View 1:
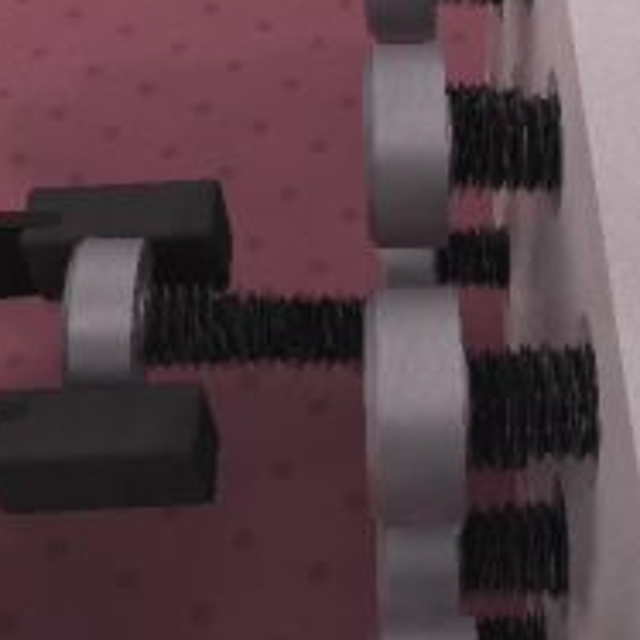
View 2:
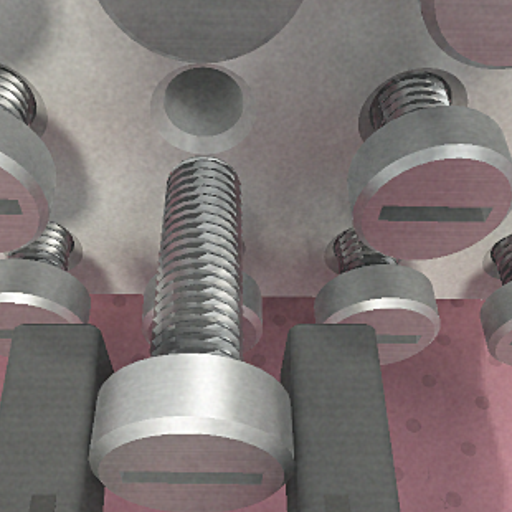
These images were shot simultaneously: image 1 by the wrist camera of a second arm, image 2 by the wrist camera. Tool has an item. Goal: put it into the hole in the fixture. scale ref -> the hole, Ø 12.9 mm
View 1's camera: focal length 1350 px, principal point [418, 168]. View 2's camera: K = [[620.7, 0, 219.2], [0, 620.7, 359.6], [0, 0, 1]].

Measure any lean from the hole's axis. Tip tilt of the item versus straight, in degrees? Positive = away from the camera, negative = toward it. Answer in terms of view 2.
+5°

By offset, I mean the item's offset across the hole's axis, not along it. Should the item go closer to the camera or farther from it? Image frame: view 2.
Closer

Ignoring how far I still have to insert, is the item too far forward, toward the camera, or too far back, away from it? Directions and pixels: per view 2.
It's too far back.
